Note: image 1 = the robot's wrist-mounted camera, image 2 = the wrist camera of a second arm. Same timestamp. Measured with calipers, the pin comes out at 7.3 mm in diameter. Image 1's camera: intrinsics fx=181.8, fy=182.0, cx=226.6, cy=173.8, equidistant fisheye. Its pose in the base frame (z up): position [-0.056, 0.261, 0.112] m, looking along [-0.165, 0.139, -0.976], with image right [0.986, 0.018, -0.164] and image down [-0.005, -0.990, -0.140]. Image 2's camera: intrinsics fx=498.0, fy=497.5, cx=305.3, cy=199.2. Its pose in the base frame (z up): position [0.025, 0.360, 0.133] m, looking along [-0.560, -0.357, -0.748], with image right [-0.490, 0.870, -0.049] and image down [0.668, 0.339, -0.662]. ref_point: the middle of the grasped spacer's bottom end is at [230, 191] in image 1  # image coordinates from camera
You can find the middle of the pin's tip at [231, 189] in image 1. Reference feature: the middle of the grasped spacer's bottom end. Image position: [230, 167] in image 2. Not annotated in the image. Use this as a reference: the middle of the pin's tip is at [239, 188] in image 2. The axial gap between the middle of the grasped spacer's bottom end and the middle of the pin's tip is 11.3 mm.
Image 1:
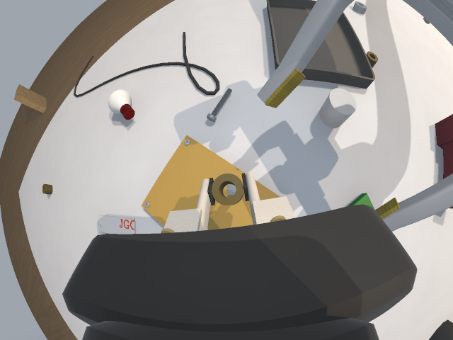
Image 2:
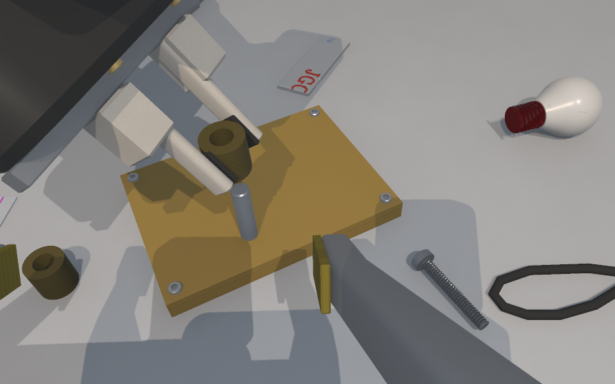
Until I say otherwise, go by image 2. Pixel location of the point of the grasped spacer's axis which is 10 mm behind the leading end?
[224, 149]
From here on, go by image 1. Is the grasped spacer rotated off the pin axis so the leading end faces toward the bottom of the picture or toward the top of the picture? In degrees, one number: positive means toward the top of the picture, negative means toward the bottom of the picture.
-0.6
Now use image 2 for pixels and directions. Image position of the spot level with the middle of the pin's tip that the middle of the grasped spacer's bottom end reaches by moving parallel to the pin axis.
[234, 188]
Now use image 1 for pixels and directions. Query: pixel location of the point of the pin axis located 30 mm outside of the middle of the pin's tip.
[223, 185]
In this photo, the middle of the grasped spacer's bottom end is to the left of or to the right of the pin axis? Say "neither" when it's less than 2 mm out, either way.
neither
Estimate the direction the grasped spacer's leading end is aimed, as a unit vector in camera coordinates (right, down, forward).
[0.10, 0.15, 0.98]
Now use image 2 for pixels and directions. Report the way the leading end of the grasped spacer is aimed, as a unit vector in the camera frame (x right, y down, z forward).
[0.07, 0.61, 0.79]
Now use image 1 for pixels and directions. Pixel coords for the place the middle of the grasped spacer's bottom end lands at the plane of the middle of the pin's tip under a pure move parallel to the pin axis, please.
[232, 192]
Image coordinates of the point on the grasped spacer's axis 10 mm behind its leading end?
[228, 190]
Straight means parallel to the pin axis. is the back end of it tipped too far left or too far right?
right
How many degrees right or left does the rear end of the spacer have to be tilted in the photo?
3.7° left.
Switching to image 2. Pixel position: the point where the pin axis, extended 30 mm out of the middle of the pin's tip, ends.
[226, 129]
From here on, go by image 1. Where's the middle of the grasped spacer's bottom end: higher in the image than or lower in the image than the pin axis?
lower
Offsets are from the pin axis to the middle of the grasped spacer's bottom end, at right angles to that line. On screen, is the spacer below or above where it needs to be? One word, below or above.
below
